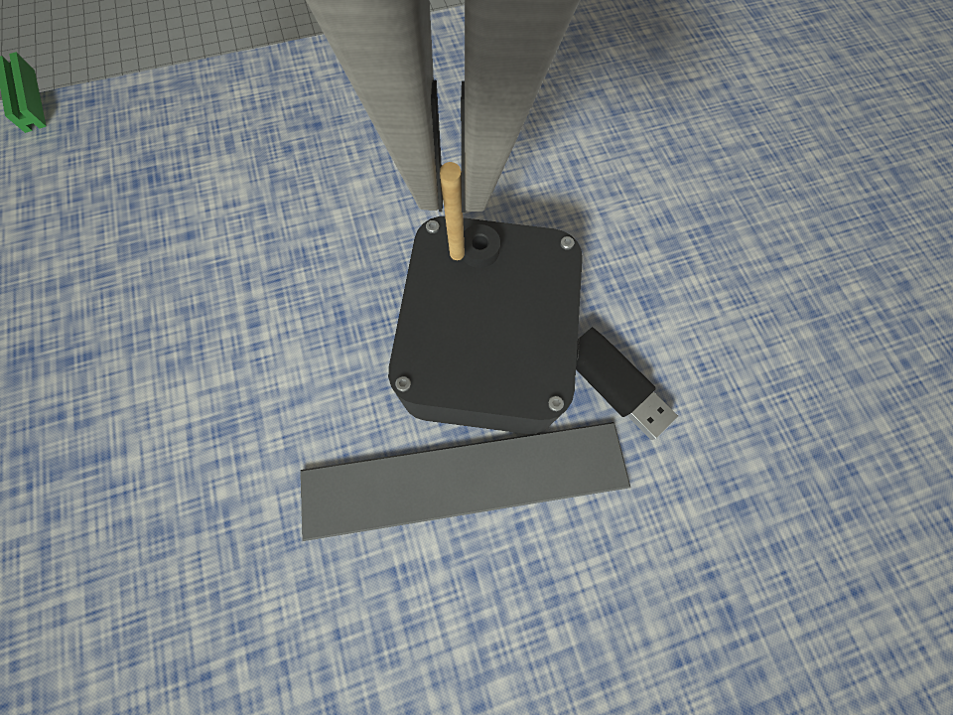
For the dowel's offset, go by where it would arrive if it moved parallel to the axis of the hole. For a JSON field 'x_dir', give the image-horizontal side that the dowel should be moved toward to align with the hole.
right

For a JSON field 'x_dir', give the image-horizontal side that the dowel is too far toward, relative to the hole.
left

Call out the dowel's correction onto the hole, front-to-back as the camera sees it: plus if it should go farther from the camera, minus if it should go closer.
+8 mm

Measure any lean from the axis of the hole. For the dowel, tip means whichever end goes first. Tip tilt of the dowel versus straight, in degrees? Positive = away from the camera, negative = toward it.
+8°

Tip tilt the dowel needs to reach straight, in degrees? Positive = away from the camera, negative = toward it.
-8°
